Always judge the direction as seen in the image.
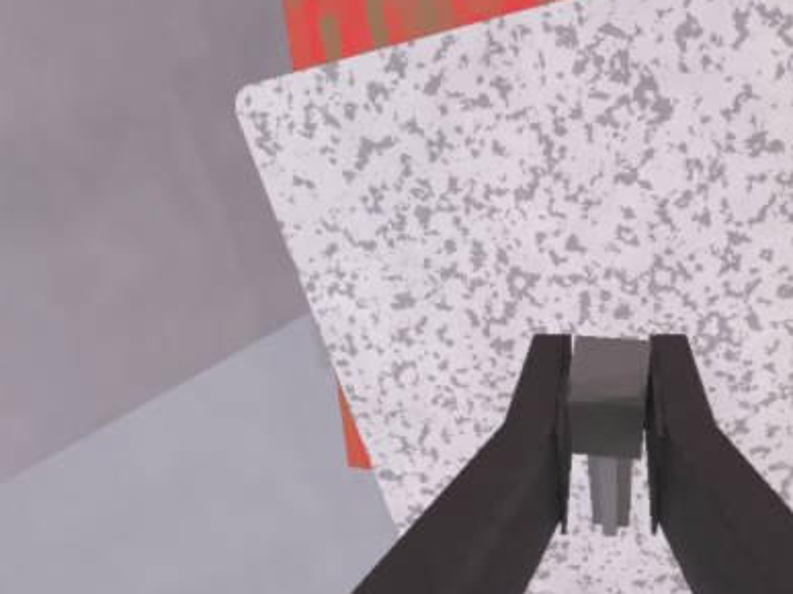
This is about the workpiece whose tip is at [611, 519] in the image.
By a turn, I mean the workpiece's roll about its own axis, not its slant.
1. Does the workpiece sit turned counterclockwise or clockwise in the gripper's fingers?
Clockwise

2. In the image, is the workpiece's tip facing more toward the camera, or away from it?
Away

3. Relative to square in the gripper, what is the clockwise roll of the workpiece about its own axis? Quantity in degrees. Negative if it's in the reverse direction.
+6
